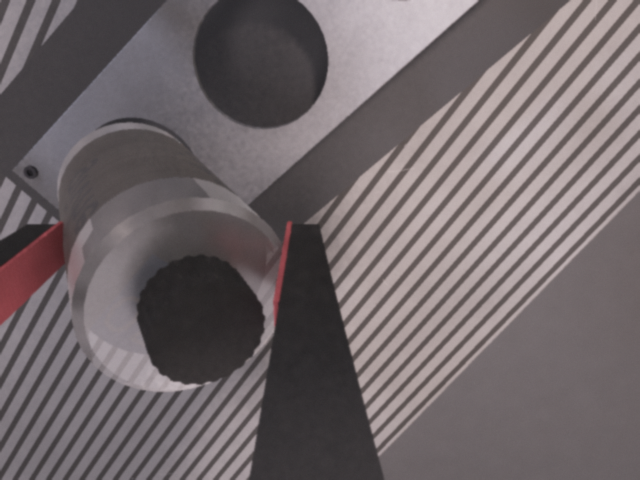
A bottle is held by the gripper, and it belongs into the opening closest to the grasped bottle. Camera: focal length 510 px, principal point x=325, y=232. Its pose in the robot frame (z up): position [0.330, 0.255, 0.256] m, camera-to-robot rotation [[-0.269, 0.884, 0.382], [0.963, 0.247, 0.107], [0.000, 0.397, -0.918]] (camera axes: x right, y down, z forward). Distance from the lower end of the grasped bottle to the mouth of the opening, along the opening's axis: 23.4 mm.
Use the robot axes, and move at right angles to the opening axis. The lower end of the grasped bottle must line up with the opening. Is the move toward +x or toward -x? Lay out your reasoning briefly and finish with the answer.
Move to the right ≈ -5.5 mm, along [-0.27, 0.96, 0.00]
Move toward the bottom of the picture ≈ 4.2 mm, along [0.96, 0.27, 0.00]
x: -5.5 × -0.27 + 4.2 × 0.96 = 5.5 mm
So: +x
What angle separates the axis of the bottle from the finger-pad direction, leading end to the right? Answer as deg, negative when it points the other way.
-27
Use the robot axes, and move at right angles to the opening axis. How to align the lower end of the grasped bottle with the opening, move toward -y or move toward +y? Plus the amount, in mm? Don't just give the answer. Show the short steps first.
Move to the right ≈ -5.5 mm, along [-0.27, 0.96, 0.00]
Move toward the bottom of the picture ≈ 4.2 mm, along [0.96, 0.27, 0.00]
y: -5.5 × 0.96 + 4.2 × 0.27 = -4.1 mm
So: 4.1 mm -y
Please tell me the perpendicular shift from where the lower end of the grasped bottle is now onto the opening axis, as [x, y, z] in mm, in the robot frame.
[5.5, -4.1, 0.0]
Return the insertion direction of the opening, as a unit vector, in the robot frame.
[0.00, 0.00, -1.00]
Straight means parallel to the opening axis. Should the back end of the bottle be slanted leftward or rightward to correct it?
It should be slanted leftward.
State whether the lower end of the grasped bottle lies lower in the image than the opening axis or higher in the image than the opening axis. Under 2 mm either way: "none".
Higher
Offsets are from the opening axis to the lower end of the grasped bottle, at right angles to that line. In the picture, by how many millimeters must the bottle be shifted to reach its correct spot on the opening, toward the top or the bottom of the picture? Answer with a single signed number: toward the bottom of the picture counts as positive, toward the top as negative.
+4.2 mm
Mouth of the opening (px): x=140, y=179
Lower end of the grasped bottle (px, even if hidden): x=132, y=188
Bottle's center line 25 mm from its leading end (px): x=144, y=211
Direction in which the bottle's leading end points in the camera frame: [-0.46, -0.36, 0.81]
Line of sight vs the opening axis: 26 degrees
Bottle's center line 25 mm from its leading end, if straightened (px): x=103, y=214
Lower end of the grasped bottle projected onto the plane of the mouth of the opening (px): x=153, y=169
